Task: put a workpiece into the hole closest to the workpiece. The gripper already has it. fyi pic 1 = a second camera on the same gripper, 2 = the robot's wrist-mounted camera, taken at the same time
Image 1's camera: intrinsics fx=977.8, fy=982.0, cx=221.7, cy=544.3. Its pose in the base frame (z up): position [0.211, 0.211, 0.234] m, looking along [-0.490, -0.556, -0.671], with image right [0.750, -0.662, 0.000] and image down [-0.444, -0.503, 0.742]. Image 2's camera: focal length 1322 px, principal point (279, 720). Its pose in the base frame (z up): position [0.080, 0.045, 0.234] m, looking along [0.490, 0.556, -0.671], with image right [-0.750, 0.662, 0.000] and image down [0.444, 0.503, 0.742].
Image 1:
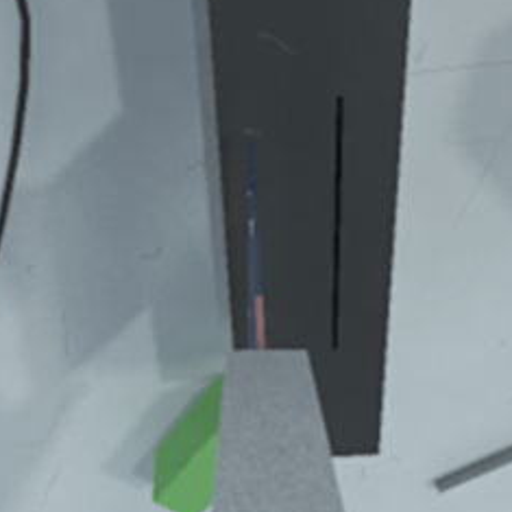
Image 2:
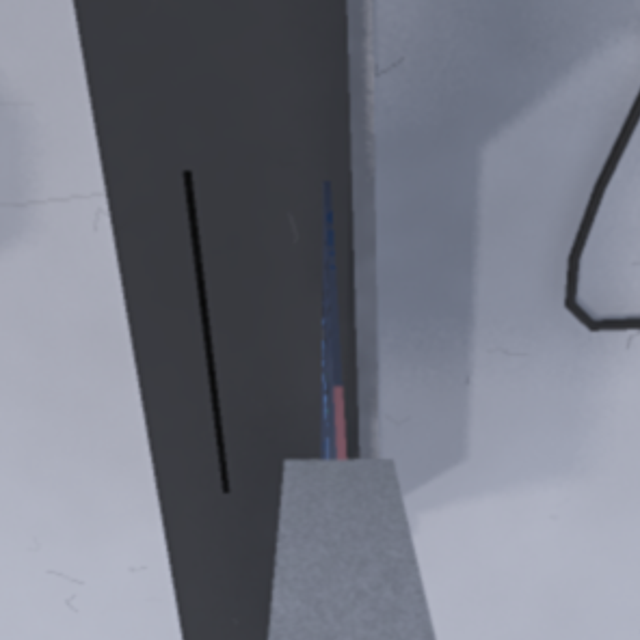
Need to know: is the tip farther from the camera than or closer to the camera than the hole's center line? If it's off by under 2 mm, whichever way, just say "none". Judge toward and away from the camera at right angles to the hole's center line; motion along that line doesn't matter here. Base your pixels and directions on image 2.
Closer
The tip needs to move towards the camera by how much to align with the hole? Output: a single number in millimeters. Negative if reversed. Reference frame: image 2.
-4
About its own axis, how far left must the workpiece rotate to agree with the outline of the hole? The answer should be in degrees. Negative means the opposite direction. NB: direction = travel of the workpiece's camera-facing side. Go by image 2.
3
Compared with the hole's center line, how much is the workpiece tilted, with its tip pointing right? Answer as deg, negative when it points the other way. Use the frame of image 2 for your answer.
0
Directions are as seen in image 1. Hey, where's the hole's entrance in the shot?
(336, 235)
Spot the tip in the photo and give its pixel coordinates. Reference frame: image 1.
(250, 279)
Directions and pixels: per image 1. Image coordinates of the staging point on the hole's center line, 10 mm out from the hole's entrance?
(341, 264)
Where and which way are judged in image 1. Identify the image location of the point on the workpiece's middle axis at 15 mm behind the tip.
(252, 326)
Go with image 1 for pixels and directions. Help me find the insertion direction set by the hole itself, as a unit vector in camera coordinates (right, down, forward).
[0.00, -0.74, 0.67]
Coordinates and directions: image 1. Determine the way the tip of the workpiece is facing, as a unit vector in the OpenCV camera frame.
[0.00, -0.74, 0.67]
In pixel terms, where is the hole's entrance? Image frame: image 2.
(208, 348)
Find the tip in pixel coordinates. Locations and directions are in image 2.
(324, 364)
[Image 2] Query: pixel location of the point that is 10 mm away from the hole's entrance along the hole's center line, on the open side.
(206, 386)
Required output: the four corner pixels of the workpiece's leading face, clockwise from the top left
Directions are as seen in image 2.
(323, 190), (330, 190), (326, 507), (320, 507)
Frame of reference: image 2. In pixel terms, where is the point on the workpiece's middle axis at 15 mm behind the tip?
(327, 427)
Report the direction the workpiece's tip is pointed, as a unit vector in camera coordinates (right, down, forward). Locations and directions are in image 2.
[0.00, -0.74, 0.67]
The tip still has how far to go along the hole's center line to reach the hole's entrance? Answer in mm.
10 mm
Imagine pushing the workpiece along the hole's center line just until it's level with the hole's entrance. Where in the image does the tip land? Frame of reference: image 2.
(323, 327)
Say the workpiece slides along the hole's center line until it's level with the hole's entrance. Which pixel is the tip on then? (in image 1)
(249, 251)
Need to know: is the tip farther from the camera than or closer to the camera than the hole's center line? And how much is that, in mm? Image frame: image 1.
1 mm farther
